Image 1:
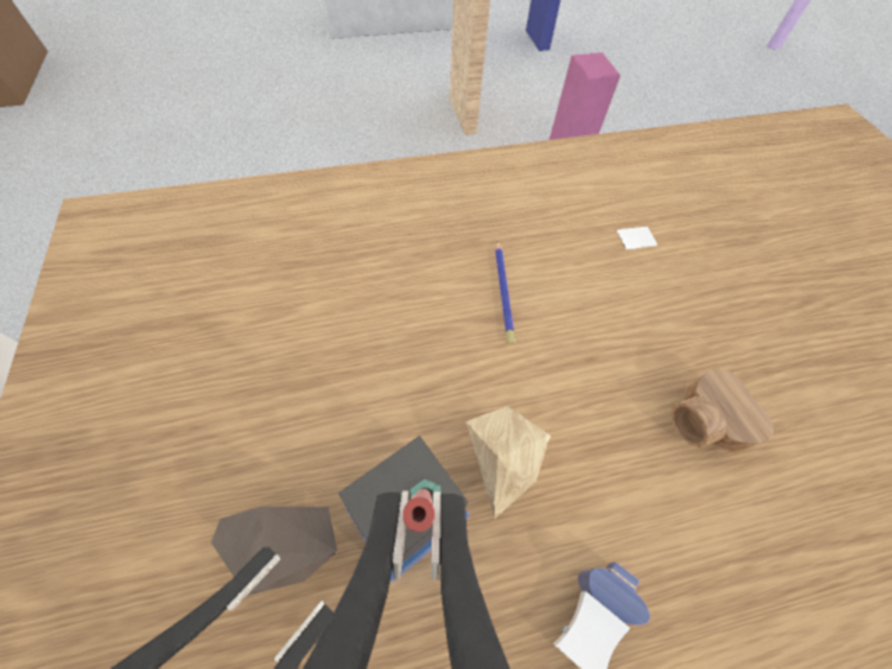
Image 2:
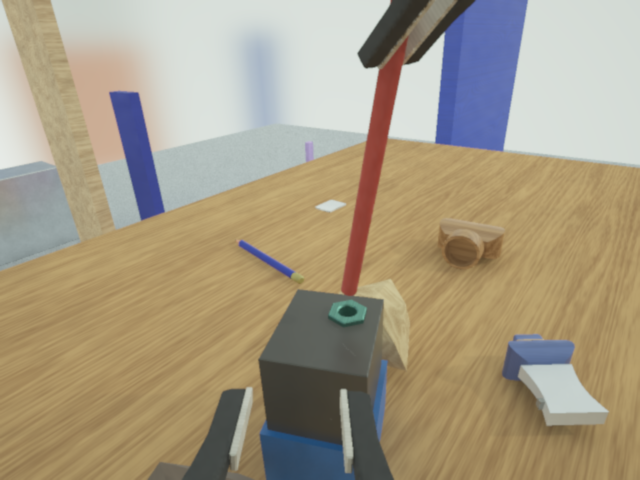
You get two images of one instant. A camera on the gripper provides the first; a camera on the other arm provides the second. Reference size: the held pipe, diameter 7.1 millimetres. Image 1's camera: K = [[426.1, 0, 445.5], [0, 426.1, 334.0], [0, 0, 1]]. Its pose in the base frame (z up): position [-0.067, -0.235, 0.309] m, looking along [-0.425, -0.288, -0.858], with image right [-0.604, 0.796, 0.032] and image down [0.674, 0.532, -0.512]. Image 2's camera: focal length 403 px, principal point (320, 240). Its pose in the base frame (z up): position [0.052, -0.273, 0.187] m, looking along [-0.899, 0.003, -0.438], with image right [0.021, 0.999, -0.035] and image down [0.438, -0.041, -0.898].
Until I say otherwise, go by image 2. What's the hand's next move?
Swing the held pipe's top 8° left and 8° to the far side, pivoting on its bottom. Shift the held pipe 1 mm left and 2 mm to the far side. Then slide it straight in.
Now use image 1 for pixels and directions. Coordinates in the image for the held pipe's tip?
(423, 496)
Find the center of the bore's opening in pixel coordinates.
(426, 496)
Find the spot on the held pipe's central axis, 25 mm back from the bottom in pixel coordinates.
(422, 498)
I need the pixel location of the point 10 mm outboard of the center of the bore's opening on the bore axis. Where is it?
(425, 493)
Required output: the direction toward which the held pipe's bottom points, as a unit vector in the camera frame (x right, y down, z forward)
[-0.04, 0.33, 0.94]
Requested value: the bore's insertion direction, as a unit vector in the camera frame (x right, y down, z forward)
[-0.03, 0.51, 0.86]
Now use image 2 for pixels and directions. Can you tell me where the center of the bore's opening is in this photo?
(347, 310)
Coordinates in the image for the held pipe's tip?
(348, 290)
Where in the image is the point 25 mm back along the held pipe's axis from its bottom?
(357, 243)
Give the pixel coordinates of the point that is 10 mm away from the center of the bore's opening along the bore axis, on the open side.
(347, 292)
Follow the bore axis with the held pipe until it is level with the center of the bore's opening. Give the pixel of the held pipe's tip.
(349, 313)
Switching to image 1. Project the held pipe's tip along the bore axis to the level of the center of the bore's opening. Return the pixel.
(423, 501)
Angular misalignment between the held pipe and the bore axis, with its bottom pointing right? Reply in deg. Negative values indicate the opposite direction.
-1
